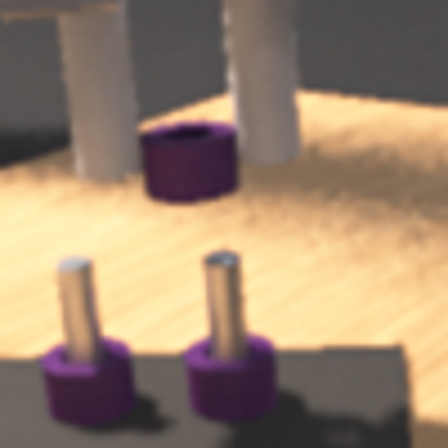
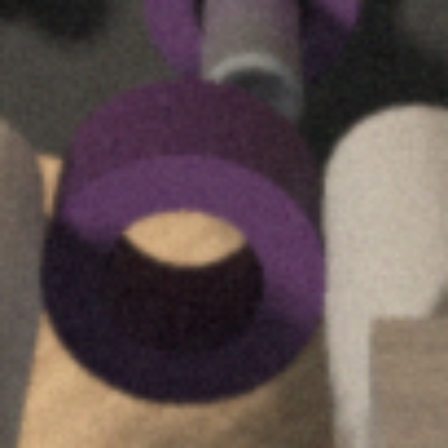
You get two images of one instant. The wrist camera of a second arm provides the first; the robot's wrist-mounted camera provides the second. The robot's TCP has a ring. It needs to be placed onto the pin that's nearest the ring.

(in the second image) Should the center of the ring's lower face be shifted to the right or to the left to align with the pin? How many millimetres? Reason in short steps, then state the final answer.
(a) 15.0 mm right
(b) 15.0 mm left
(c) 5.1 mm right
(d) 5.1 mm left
Leading end at [188, 198], pin at [251, 105]
Gap along the axis ≈ 15.8 mm
Pushed straight on, it lands at [193, 110]
Its miss has a component of 58.1 px to the left
Scale that way ≈ 11.49 px/mm
Offset = 58.1 / 11.49 = 5.1 mm
Final answer: c

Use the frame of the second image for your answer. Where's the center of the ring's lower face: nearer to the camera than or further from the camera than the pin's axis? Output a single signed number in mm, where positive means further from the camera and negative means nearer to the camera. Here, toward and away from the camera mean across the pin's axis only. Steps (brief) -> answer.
The second image: leading end at [188, 198], pin at [251, 105]
The first image: leading end at [192, 190], pin at [221, 255]
Let g be the gap along the axis, d the offset away from the second image's camera, and s the offset to the right in the second image
s ≈ -5.1 mm
In the second image it looks 7.3 mm out along the axis: 0.43 g + 0.9 d + 0.03 s = 7.3
In the first image it looks 14.5 mm out along the axis: 0.94 g - 0.35 d + 0.02 s = 14.5
Solving: g = 15.8 mm, d = 0.7 mm
Final answer: 0.7
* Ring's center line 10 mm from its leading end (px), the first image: [188, 146]
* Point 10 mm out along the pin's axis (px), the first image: [217, 212]
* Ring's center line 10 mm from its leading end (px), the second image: [184, 262]
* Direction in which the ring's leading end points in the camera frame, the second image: [0.00, -0.38, 0.92]
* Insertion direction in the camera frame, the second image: [0.00, -0.38, 0.92]
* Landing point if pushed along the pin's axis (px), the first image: [199, 258]

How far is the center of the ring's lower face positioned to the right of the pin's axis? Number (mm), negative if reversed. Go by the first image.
-5.0
